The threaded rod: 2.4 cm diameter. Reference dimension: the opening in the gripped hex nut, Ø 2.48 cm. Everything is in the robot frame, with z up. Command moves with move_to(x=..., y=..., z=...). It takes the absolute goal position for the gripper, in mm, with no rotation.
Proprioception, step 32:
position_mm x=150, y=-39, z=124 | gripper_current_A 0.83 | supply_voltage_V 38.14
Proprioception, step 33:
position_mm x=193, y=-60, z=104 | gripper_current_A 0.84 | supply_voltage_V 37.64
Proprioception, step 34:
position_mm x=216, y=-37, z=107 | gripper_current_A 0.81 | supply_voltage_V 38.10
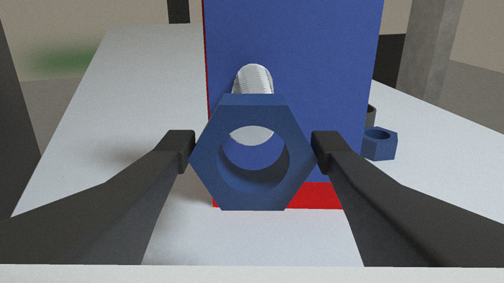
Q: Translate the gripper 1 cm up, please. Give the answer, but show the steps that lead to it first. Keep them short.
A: Now at x=216, y=-37, z=107
Move by x=0, y=0, z=10
x: 216 + 0 = 216
y: -37 + 0 = -37
z: 107 + 10 = 117
Answer: move_to(x=216, y=-37, z=117)
